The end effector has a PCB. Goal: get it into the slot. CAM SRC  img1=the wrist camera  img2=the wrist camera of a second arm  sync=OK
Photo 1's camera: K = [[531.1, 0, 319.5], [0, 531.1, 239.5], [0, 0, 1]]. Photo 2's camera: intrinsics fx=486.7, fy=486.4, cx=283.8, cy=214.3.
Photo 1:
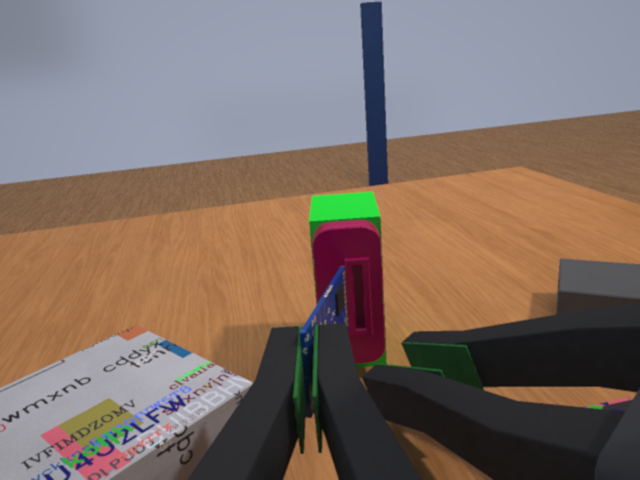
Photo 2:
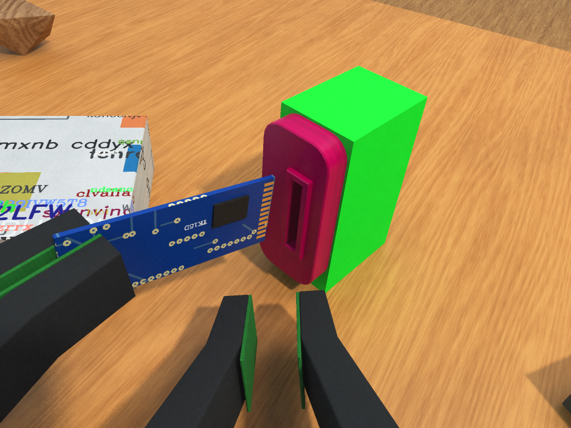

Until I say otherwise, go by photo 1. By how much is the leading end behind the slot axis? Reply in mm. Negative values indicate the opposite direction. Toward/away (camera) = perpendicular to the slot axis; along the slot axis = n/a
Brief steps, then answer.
Photo 1: leading end at (344, 298), slot at (359, 298)
Photo 2: leading end at (268, 209), slot at (292, 217)
Let g be the gap along the axis, d the offset away from photo 1's camera, and s the offset to the right in photo 1
s ≈ -6.0 mm
In photo 1 it looks -0.7 mm out along the axis: 0.44 g + 0.9 d + 0.03 s = -0.7
In photo 2 it looks 5.0 mm out along the axis: 0.82 g + 0.46 d - 0.33 s = 5.0
Solving: g = 5.5 mm, d = -3.3 mm
=> -3.3

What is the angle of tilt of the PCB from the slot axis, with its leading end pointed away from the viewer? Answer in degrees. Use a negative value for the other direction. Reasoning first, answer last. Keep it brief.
Leading end at (344, 298)
50 mm back along its center line: (317, 352)
If it were straight, that would be at (348, 367)
The difference has a component of 16.2 px toward the viewer
At about 2.75 px/mm, that's 16.2 / 2.75 = 5.9 mm
Its tail end leans asin(5.9 / 50) = 7° that way, so its leading end points away from the viewer
=> 7
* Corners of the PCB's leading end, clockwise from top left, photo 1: (340, 266), (344, 266), (348, 329), (344, 329)
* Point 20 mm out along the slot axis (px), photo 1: (362, 321)
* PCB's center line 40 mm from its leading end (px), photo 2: (155, 245)
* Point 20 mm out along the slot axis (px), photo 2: (249, 246)
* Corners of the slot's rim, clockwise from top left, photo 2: (292, 181), (300, 187), (293, 250), (286, 244)
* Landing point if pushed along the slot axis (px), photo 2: (280, 201)
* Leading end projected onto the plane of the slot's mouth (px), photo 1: (344, 292)

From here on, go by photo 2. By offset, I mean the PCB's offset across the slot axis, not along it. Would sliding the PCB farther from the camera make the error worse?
Yes

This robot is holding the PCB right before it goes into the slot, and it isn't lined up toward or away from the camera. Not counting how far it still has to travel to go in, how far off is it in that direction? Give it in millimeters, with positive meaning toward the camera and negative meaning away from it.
-1.0 mm

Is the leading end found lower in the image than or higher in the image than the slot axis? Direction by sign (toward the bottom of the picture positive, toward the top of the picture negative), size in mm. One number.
-6.8

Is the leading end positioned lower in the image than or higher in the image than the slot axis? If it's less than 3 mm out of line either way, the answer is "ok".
Higher
